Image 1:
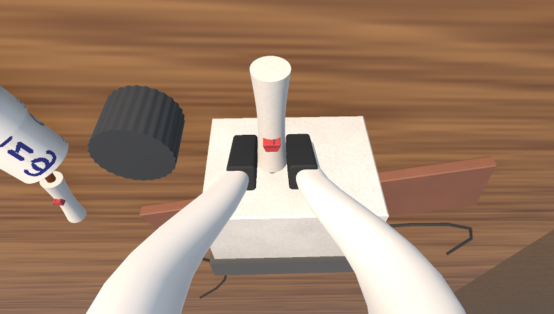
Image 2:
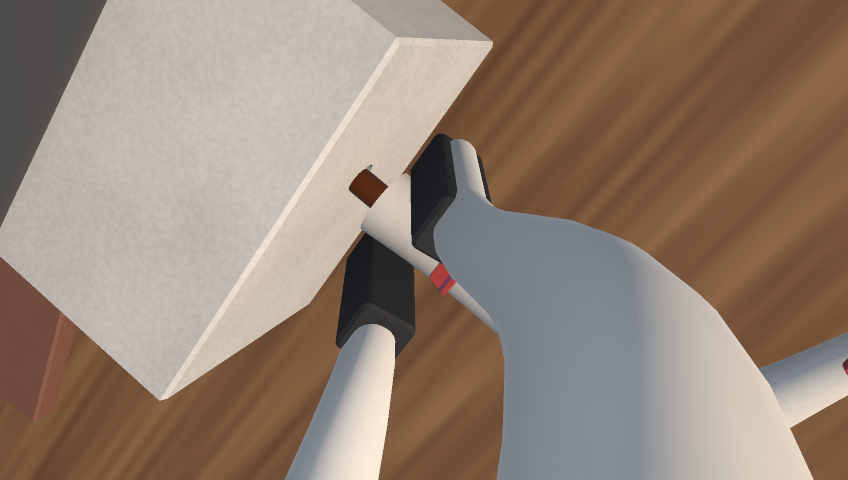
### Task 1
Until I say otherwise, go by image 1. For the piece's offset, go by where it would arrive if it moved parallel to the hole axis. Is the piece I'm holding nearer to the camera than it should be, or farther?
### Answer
It's nearer than it should be.
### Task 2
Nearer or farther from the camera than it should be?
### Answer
nearer
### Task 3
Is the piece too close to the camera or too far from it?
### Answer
Too close
